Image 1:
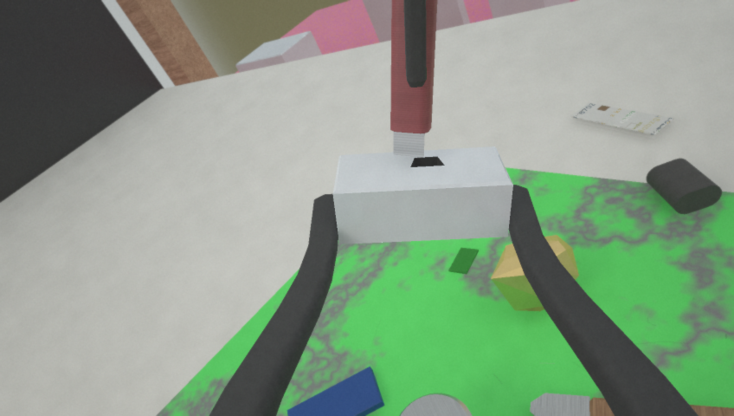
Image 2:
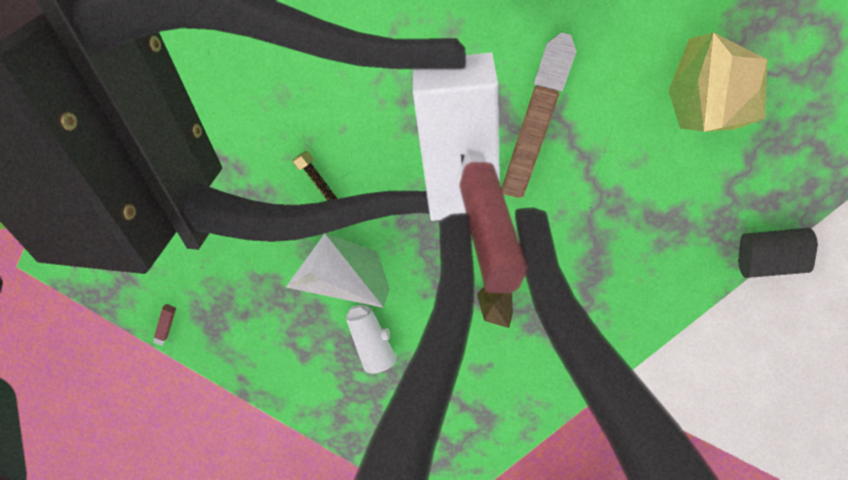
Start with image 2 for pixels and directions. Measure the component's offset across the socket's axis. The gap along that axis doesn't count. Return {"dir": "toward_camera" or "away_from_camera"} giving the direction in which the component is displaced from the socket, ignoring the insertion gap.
{"dir": "toward_camera"}
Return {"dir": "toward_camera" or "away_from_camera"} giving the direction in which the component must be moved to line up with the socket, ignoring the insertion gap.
{"dir": "away_from_camera"}
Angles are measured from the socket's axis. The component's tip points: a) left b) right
a
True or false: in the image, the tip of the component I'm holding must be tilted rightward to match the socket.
True
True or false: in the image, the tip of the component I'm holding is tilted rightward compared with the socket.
False
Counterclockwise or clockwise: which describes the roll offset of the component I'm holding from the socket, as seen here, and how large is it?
Clockwise, 15°.
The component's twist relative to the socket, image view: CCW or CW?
CW
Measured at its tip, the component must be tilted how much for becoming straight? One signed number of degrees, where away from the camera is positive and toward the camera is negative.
+4°
